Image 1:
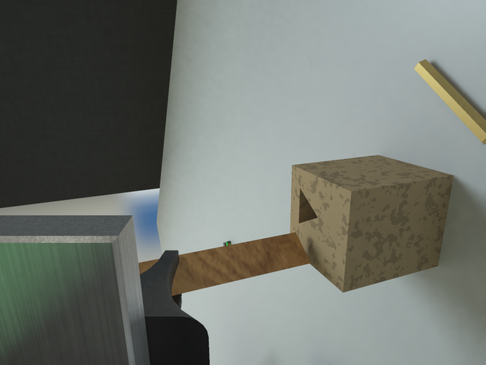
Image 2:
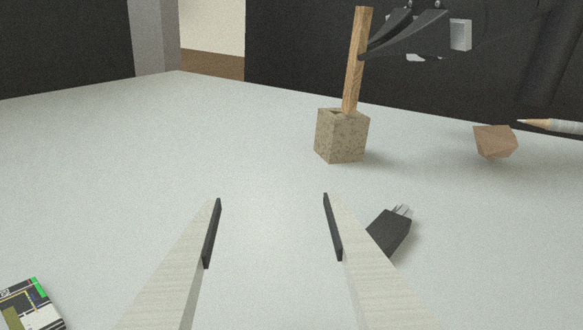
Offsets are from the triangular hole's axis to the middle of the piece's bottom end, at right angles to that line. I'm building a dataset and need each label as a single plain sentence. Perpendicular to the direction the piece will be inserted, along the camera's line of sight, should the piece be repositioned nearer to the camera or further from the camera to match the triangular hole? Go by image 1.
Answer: It should be repositioned nearer to the camera.

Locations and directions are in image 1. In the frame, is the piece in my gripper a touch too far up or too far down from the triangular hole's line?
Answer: down
